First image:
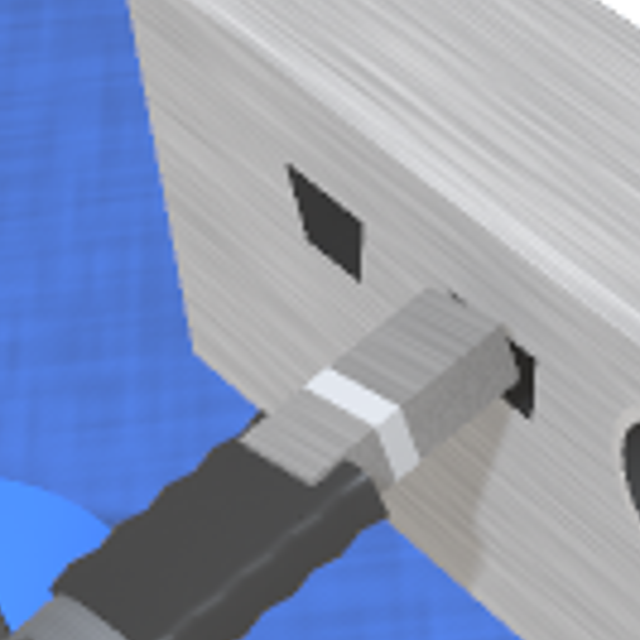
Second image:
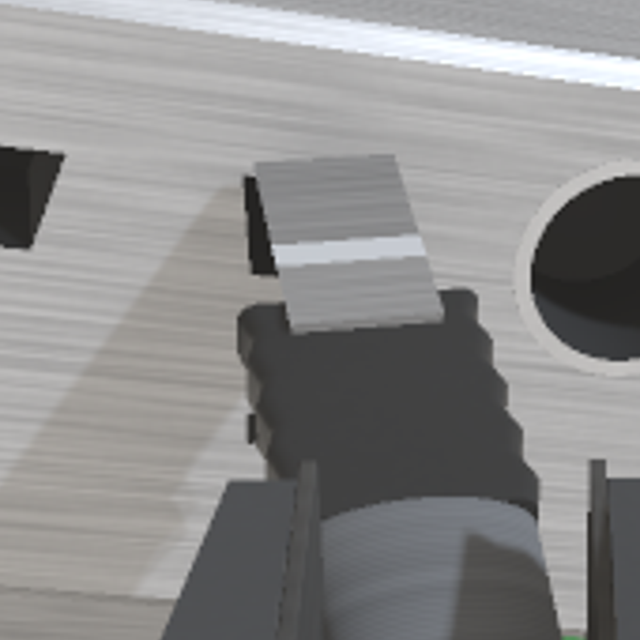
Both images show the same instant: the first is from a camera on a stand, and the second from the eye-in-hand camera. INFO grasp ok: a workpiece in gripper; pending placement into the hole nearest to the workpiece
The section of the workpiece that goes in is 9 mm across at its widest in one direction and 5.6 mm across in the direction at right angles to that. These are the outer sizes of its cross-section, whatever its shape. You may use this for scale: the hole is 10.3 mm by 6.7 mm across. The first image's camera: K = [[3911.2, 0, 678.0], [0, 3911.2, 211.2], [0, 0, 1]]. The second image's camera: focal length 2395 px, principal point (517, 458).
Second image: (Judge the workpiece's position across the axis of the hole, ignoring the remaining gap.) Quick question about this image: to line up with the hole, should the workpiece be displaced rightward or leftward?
It should be displaced leftward.
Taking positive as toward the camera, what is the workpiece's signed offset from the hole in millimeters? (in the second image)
+2.8 mm
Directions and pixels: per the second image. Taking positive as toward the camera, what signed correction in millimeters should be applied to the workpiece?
-2.8 mm
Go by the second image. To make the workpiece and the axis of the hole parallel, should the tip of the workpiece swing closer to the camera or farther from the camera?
farther
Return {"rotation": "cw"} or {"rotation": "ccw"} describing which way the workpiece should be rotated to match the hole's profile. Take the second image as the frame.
{"rotation": "cw"}
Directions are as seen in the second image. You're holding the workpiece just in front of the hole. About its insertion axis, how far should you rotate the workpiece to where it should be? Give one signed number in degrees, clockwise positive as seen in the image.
+11°
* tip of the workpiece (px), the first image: (480, 333)
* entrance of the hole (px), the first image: (497, 361)
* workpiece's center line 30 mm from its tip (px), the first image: (151, 603)
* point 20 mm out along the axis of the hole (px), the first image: (260, 489)
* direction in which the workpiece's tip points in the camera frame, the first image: [0.72, -0.59, 0.37]
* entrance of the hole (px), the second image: (314, 233)
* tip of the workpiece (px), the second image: (323, 194)
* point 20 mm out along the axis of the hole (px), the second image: (353, 363)
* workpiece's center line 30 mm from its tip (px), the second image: (403, 492)
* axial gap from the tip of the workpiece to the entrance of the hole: 1.0 mm
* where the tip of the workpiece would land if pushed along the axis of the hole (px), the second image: (321, 188)
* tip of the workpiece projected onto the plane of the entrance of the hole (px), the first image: (492, 327)
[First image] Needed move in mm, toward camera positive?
-2.1 mm
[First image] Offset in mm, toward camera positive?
2.1 mm
